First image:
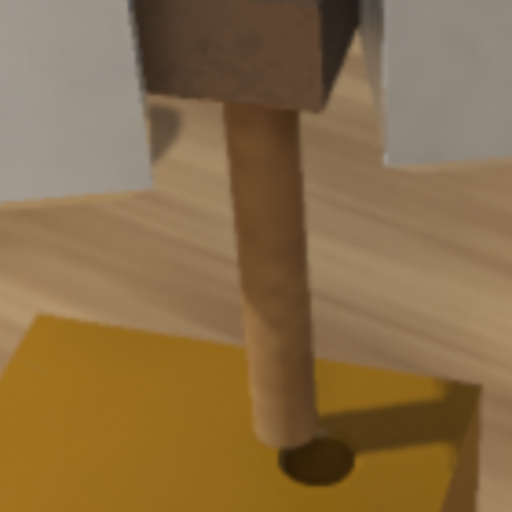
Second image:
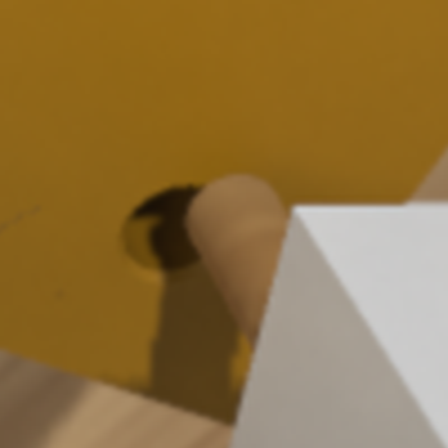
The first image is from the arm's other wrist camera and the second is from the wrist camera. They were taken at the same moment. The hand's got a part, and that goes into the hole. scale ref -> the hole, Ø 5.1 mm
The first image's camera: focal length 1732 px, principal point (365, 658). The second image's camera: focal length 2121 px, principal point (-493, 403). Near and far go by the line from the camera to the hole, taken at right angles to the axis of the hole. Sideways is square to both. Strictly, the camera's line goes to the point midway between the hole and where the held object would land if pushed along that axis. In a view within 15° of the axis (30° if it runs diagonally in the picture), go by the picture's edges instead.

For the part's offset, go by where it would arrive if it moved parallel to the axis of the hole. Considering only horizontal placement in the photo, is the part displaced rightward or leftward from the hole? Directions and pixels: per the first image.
It's displaced leftward.
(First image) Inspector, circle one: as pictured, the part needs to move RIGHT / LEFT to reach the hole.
Right
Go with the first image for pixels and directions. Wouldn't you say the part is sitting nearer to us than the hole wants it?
No
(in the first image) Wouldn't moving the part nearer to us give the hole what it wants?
Yes
